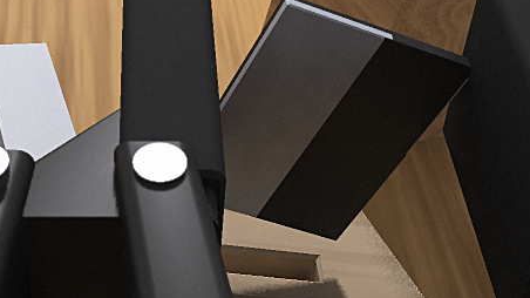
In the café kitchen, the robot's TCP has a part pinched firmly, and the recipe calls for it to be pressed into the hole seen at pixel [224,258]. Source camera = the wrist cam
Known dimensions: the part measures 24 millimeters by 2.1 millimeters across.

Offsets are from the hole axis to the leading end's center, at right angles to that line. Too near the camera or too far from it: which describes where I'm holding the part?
Too far from it.
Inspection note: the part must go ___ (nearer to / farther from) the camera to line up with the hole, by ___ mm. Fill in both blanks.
Nearer to, 4 mm
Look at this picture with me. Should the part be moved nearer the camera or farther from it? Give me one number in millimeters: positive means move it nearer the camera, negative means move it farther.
+4 mm
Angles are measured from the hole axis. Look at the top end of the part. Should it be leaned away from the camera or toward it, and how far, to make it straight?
Toward the camera, 4 degrees
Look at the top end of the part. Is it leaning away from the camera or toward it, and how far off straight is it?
Away from the camera, 4 degrees
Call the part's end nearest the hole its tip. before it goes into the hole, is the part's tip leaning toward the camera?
yes
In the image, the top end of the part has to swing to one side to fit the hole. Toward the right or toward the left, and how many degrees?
Toward the left, 12°
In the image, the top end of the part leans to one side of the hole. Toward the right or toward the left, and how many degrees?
Toward the right, 12°
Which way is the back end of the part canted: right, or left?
It's canted right.
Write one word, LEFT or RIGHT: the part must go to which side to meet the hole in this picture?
LEFT
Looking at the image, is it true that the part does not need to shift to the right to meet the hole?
Yes
